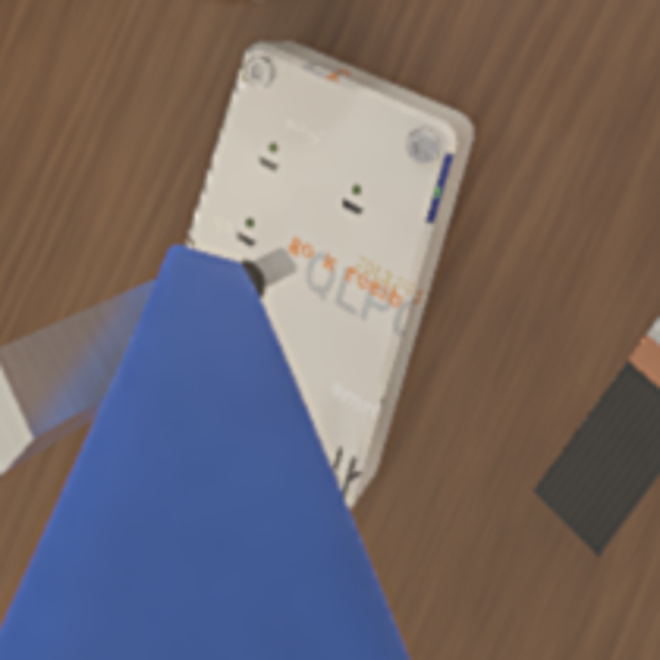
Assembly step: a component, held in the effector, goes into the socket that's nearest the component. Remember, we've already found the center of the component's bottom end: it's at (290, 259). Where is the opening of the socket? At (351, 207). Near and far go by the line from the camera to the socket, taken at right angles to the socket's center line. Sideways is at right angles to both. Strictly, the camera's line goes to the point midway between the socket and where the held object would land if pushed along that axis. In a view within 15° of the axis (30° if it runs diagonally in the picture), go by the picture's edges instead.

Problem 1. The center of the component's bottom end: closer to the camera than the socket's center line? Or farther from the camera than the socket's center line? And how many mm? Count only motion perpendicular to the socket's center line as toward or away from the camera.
Farther, 5 mm
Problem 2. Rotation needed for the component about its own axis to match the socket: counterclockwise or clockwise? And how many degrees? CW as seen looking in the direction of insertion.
Can't tell exactly from this view: somewhere between 18 degrees counterclockwise and 53 degrees counterclockwise. I'd look again from closer, or from another side.
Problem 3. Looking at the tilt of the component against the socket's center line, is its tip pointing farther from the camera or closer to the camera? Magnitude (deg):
Closer, 7 degrees
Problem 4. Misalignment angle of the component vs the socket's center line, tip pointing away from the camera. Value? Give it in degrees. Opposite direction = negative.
-7
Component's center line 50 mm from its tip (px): (86, 365)
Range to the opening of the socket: 18.6 cm
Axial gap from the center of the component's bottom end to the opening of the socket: 24 mm
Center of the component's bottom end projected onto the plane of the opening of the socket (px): (339, 229)
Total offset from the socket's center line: 5 mm
